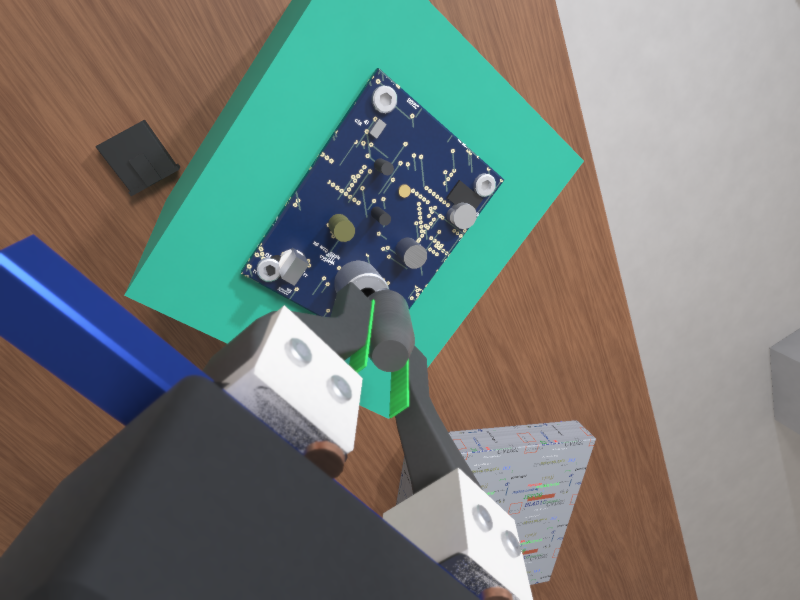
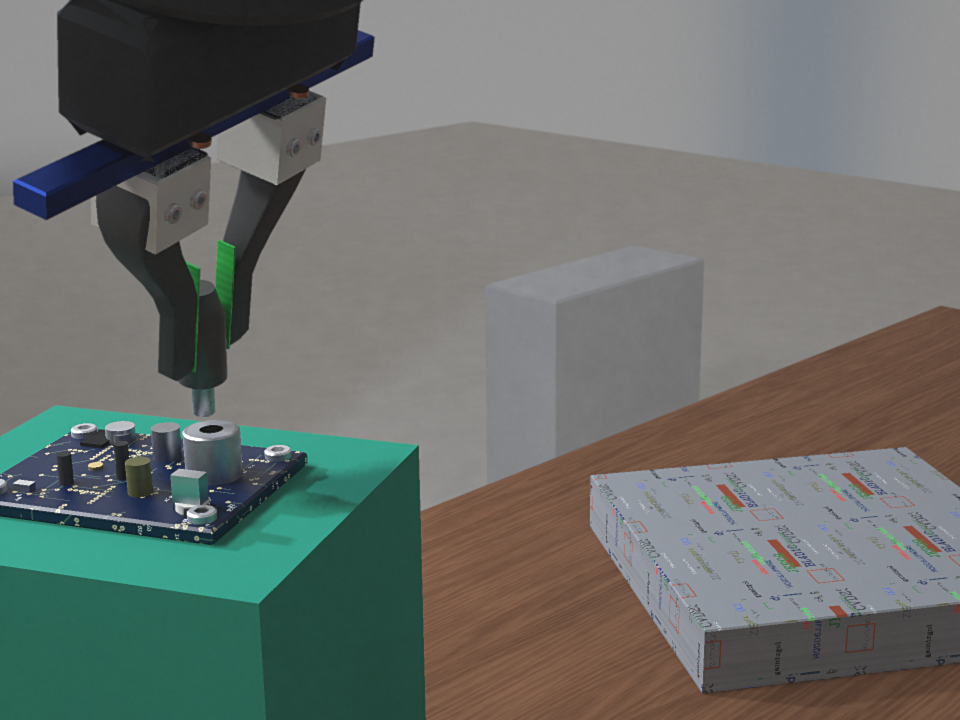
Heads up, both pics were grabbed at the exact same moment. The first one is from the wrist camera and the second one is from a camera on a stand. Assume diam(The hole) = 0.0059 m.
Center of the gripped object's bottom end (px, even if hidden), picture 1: (383, 295)
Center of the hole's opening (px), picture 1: (366, 296)
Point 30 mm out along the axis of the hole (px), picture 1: (399, 344)
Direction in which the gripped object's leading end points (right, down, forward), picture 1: [-0.07, -0.38, 0.92]
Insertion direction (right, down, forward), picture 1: [-0.31, -0.38, 0.87]
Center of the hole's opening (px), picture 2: (211, 429)
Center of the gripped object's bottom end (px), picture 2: (204, 413)
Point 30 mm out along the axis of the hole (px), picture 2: (202, 311)
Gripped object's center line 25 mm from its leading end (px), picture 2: (199, 326)
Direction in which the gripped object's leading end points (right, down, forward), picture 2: [-0.05, 0.85, 0.52]
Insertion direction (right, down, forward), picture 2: [0.01, 0.95, 0.31]
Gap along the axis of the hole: 3 mm
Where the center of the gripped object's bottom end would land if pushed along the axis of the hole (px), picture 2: (204, 424)
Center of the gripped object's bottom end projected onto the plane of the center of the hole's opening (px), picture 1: (381, 292)

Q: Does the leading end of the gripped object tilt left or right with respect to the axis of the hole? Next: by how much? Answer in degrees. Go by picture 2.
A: Left, 1 deg

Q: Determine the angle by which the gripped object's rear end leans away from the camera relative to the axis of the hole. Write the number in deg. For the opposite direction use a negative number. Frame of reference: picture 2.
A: -14

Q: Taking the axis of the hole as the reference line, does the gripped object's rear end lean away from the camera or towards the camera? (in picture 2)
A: Towards

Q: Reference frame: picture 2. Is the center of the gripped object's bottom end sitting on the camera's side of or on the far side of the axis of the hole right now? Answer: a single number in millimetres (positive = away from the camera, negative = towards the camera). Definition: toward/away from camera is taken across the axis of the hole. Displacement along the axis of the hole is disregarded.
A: 4

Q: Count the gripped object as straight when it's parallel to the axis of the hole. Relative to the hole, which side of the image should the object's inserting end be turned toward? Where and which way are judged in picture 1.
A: Left

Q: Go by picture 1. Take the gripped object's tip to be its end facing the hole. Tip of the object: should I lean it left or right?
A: Left.
